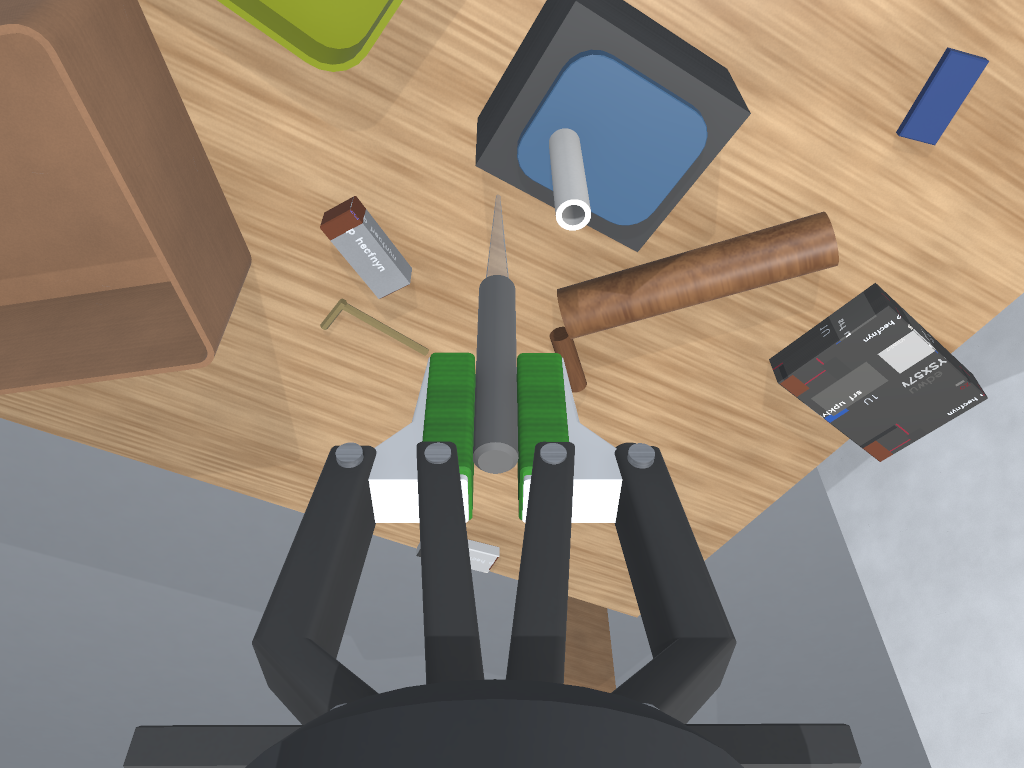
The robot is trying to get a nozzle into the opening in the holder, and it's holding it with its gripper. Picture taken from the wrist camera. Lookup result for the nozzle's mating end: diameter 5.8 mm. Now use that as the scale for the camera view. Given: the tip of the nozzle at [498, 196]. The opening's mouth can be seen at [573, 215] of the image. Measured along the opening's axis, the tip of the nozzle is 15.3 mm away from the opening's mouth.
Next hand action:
Move the nozzle 21 mm to the right and 17 mm away from the viewer. Then slide it straight in.
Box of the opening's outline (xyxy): [561, 204, 585, 225]
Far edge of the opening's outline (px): [573, 225]
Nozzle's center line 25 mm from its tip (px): [497, 246]
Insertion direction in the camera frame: [-0.01, -0.68, 0.73]
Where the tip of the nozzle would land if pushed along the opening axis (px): [498, 169]
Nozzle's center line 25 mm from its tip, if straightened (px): [497, 247]
